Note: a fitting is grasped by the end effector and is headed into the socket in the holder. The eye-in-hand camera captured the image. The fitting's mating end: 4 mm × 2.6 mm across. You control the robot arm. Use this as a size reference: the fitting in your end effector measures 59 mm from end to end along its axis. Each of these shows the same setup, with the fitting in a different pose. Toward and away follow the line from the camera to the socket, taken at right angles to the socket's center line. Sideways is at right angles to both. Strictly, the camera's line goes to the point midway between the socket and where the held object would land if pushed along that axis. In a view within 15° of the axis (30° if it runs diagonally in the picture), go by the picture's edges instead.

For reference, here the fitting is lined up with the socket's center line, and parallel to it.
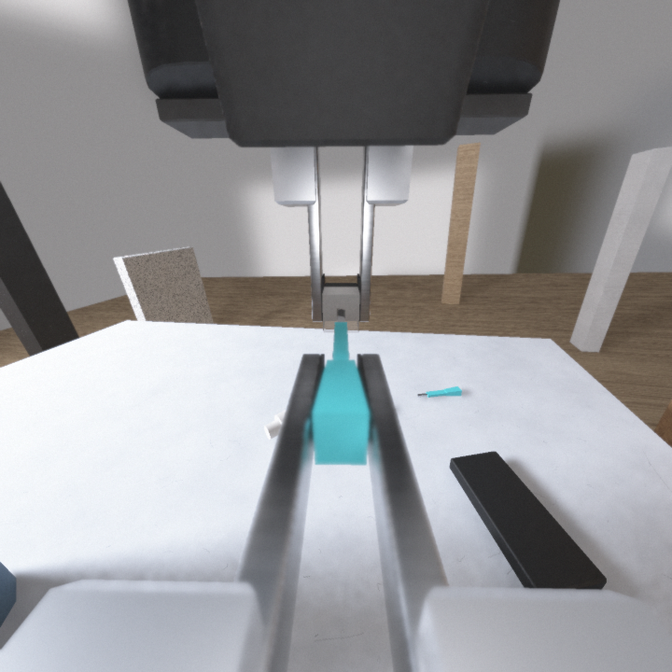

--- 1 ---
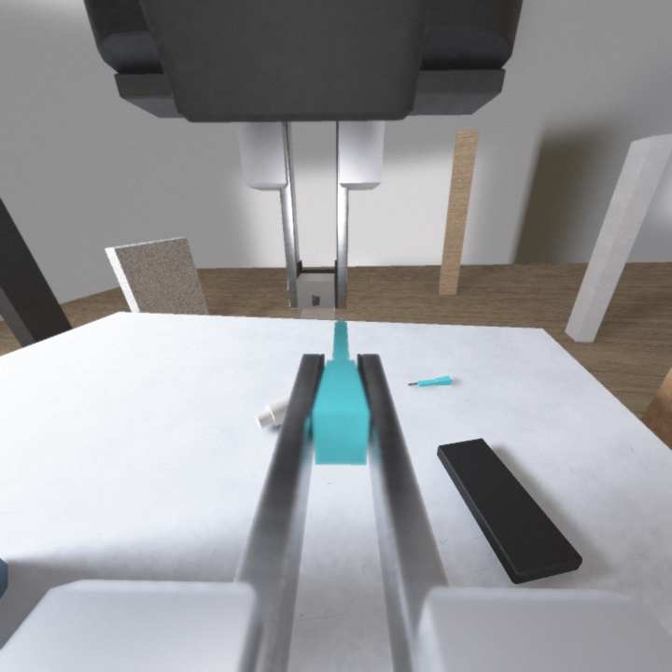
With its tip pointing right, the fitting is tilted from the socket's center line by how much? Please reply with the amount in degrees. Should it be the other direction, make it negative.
1

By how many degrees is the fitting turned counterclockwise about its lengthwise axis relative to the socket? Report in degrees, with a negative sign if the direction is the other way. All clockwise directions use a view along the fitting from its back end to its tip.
0

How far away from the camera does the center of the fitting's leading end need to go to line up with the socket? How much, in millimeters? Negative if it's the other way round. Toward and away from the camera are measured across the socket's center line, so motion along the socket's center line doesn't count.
-4

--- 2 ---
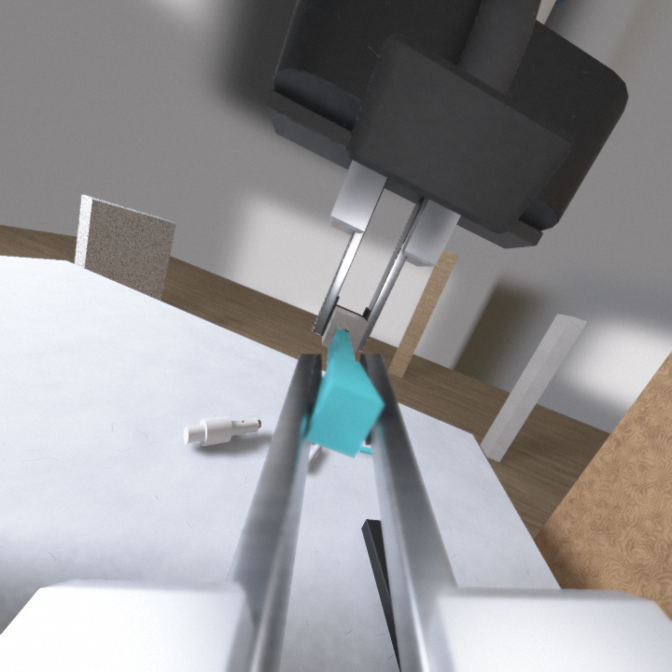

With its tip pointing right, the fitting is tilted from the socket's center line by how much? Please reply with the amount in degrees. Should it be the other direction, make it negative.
2

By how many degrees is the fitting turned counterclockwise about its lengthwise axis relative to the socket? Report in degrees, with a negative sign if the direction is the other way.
-1

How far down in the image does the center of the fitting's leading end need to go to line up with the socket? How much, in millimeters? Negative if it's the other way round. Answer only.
3

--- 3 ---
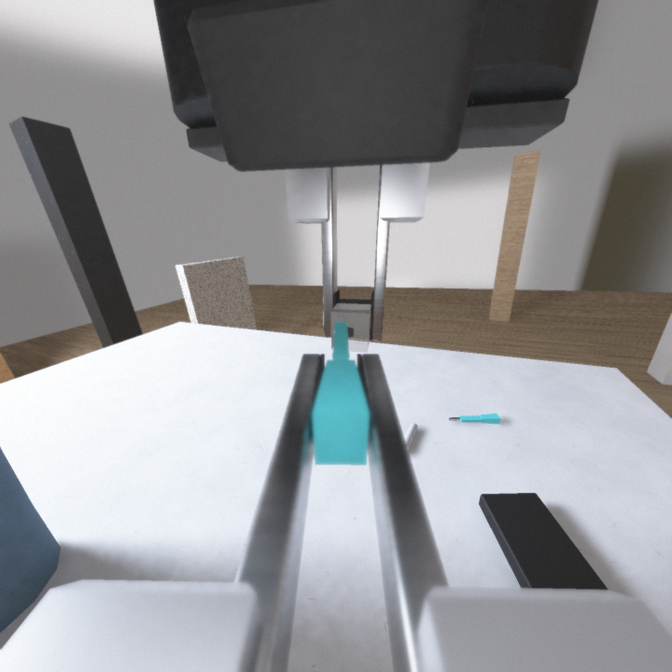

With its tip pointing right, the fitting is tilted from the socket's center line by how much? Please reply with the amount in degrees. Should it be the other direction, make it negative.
-9

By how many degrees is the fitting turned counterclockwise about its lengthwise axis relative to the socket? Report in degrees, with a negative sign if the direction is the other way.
0

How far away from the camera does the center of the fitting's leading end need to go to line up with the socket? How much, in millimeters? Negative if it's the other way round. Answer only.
4
